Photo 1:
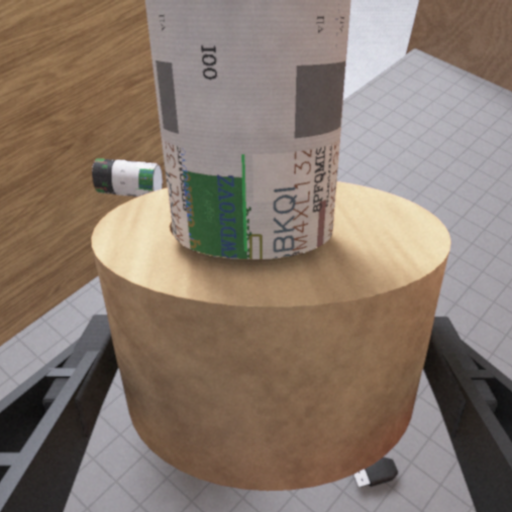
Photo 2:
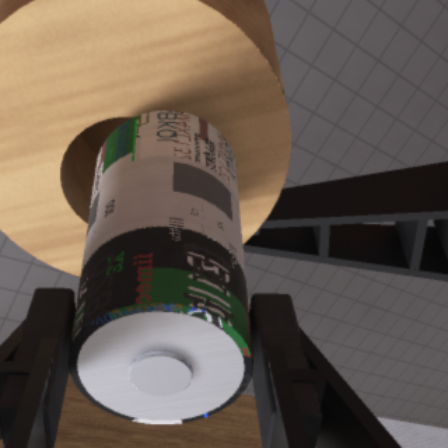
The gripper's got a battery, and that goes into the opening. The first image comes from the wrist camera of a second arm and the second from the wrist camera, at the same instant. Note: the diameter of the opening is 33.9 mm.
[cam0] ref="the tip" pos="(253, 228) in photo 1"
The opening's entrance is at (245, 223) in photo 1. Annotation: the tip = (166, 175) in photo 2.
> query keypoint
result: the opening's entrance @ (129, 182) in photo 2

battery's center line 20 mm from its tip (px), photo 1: (251, 122)
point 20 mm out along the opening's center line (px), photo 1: (242, 126)
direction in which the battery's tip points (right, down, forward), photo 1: [-0.01, 0.81, 0.58]
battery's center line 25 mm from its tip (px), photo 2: (164, 242)
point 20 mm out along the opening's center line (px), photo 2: (125, 233)
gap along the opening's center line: 2 mm
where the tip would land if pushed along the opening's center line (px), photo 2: (166, 170)
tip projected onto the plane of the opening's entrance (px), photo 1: (253, 238)

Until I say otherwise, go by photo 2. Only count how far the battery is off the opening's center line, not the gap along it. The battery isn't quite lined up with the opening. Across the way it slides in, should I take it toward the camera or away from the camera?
away

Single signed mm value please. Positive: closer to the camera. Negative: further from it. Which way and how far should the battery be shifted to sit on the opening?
-4

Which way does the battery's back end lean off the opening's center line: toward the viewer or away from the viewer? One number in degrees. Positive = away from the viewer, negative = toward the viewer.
0

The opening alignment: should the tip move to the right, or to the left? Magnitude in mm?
9 mm left

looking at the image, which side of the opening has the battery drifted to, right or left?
right
